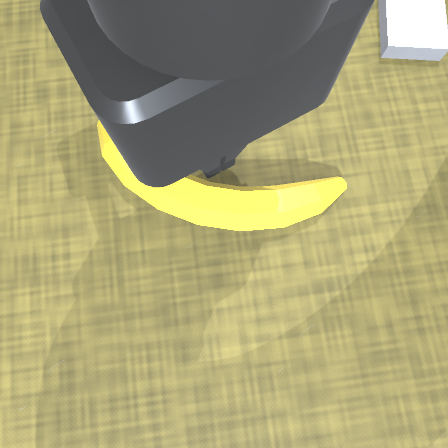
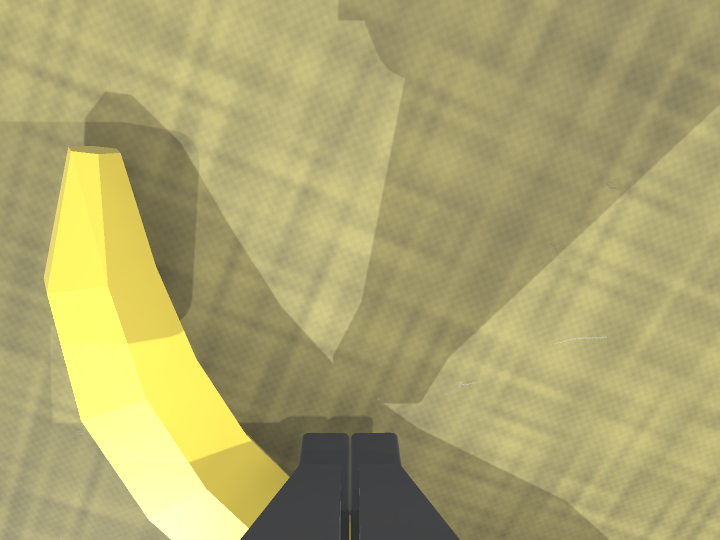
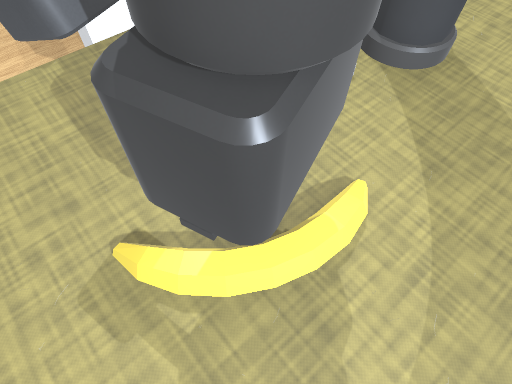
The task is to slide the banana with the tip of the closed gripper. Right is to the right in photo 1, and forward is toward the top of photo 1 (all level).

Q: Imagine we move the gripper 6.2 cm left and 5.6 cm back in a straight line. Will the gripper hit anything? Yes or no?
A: Yes
